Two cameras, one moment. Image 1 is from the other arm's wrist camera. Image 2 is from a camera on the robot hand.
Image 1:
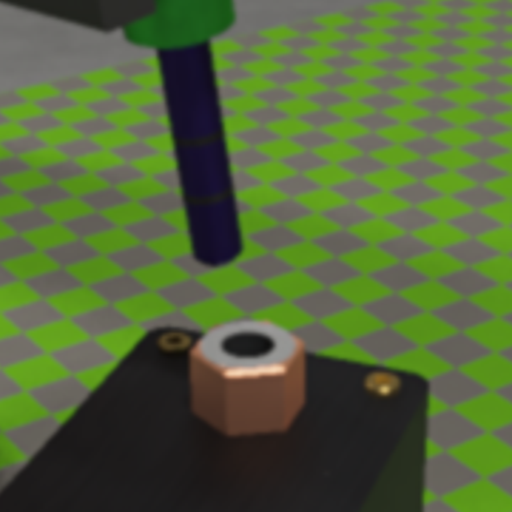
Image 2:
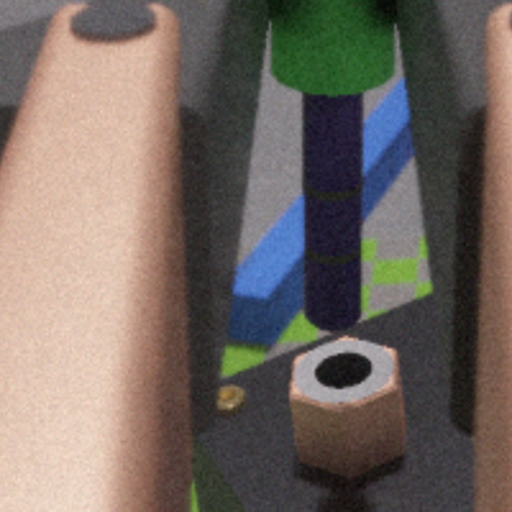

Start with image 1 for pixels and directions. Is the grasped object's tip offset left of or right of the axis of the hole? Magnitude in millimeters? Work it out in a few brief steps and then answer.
Tip at [219, 257], hole at [247, 345]
Gap along the axis ≈ 10.0 mm
Pushed straight in, it lands at [220, 329]
Its miss has a component of 26.9 px left
Scale that way ≈ 8.12 px/mm
Offset = 26.9 / 8.12 = 3.3 mm
Answer: 3.3 mm left

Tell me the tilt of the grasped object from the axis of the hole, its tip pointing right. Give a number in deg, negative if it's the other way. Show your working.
Tip at [219, 257]
30 mm back along its center line: [179, 25]
If it were straight, that would be at [214, 19]
The difference has a component of 34.4 px left
At about 8.91 px/mm, that's 34.4 / 8.91 = 3.9 mm
Its top leans asin(3.9 / 30) = 7° that way, so its tip points right
Answer: 7

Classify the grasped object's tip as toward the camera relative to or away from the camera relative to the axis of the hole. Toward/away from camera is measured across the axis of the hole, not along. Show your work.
Image 1: tip at [219, 257], hole at [247, 345]
Image 2: tip at [332, 319], hole at [343, 370]
Let g be the gap along the axis, d the offset away from image 1's camera, and s the offset to the right in image 1
s ≈ -3.3 mm
In image 1 it looks 10.7 mm out along the axis: 0.87 g + 0.5 d = 10.7
In image 2 it looks 5.3 mm out along the axis: 0.82 g - 0.41 d + 0.4 s = 5.3
Solving: g = 10.0 mm, d = 3.9 mm
Answer: away

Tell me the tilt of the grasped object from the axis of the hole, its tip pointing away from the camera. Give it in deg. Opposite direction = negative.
2
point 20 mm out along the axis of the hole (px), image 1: [246, 196]
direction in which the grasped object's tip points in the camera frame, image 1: [0.14, 0.85, 0.50]
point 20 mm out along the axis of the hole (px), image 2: [322, 213]
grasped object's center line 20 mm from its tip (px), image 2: [332, 155]
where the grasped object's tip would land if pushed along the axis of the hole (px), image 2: [343, 399]

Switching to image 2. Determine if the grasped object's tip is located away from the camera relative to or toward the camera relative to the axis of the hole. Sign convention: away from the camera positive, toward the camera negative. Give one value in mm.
-5.2

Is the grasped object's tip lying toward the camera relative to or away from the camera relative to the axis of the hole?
toward
